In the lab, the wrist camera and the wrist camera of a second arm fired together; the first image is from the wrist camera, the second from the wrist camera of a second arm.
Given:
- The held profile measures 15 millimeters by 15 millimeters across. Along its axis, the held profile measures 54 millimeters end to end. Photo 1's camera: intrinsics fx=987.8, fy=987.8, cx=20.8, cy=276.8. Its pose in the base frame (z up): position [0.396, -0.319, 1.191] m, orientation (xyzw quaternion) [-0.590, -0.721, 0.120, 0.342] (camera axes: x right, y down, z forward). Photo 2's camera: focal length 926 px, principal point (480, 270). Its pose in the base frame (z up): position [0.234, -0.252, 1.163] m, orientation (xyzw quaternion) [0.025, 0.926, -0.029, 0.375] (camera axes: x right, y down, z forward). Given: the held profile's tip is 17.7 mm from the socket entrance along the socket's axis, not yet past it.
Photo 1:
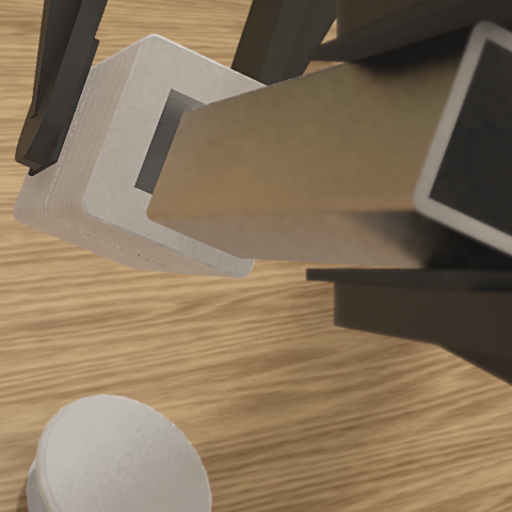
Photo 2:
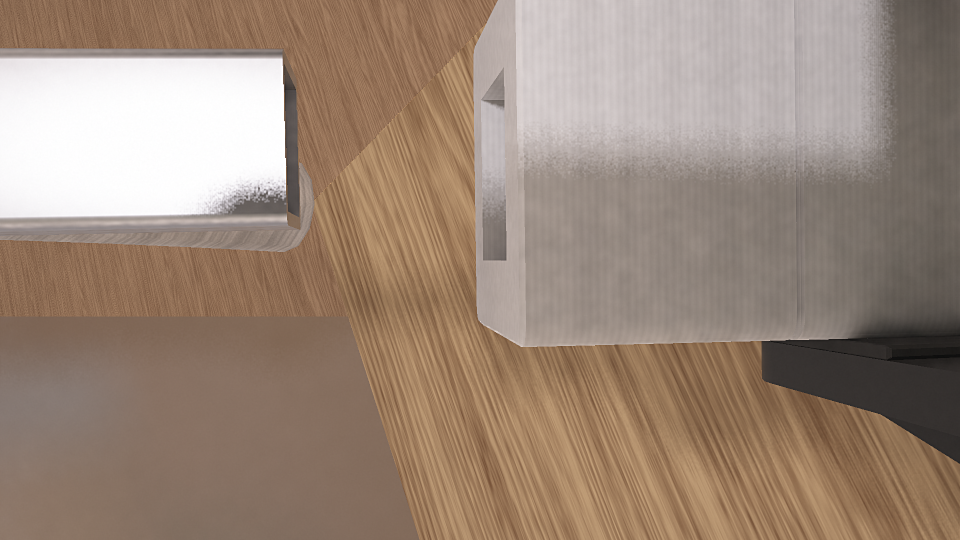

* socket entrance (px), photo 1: (198, 157)
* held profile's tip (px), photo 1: (216, 184)
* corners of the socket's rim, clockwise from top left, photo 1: (171, 88), (261, 129), (225, 226), (134, 187)
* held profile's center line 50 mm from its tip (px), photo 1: (490, 154)
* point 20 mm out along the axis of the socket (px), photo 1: (262, 145)
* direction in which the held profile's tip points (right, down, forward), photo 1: [-0.24, -0.04, 0.97]
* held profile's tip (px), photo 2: (292, 146)
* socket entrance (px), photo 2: (492, 172)
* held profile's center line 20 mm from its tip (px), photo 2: (65, 148)
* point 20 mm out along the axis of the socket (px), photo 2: (258, 173)
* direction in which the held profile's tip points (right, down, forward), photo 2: [0.99, -0.03, 0.11]
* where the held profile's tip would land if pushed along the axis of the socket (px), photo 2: (483, 146)
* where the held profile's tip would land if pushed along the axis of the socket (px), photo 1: (164, 191)
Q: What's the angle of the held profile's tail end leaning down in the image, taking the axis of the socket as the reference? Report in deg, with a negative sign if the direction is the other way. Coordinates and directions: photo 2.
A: +1
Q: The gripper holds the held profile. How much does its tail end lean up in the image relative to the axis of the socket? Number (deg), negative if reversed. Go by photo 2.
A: -1
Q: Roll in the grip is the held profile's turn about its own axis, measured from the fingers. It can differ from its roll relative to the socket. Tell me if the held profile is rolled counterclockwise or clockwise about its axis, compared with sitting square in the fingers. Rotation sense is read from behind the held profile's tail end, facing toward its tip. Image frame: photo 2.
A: clockwise
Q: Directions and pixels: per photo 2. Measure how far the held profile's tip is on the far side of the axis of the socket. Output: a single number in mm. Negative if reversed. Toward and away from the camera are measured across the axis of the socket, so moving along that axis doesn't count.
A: +6.8
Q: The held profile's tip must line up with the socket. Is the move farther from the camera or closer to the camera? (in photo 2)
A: closer
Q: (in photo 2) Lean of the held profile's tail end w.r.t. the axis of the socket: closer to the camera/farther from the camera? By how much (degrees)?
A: 0°
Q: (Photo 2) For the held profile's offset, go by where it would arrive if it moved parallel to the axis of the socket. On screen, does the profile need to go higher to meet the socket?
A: No
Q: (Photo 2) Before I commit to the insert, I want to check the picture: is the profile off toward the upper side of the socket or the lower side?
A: It's off toward the upper side in the picture.
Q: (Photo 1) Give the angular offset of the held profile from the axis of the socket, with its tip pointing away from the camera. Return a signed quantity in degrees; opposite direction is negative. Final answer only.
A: 0
